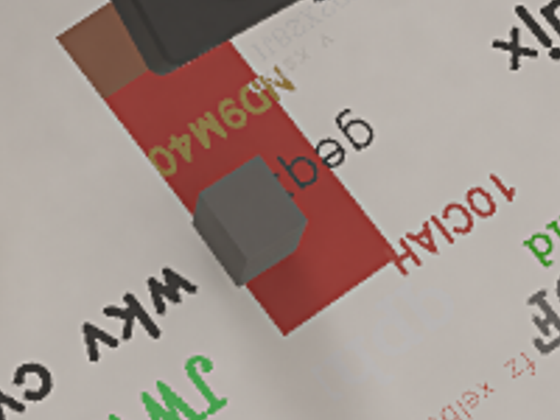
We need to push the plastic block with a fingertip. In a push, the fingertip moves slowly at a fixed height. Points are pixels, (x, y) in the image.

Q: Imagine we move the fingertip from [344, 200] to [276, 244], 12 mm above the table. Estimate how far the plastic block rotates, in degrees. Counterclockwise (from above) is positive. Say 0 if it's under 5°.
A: -19
